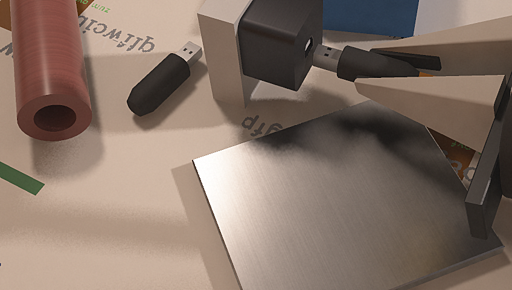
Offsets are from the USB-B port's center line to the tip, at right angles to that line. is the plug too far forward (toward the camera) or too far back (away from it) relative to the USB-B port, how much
too far back, 6 mm
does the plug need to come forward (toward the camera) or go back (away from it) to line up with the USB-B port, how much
forward, 6 mm
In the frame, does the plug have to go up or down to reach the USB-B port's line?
It has to go up in the frame.
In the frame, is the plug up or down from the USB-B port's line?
It's down from the line in the frame.
